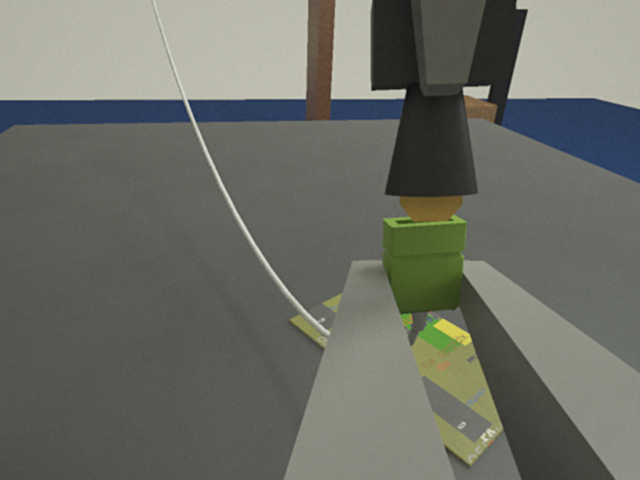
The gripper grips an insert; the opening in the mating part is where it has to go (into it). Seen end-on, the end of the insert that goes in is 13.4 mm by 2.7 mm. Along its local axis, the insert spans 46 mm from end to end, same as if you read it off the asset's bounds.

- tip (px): (429, 220)
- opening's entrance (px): (424, 220)
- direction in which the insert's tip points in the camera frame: [0.03, 0.97, 0.25]
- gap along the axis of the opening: 2.2 mm
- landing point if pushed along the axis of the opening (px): (429, 230)
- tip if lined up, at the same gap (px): (424, 211)
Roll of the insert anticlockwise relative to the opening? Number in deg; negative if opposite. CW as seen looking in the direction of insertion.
-13
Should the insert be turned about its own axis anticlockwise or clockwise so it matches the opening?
anticlockwise
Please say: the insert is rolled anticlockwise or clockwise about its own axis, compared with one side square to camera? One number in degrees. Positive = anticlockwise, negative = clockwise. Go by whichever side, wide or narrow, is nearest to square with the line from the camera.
10
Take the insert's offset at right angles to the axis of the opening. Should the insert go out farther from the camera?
Yes
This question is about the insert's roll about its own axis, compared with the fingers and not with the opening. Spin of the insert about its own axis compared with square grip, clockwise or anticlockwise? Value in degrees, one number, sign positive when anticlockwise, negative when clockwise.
0
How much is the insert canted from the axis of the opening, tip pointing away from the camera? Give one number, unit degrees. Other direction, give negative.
-3
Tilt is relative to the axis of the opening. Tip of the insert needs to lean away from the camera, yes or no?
Yes
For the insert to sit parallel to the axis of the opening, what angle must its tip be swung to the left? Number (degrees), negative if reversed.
1
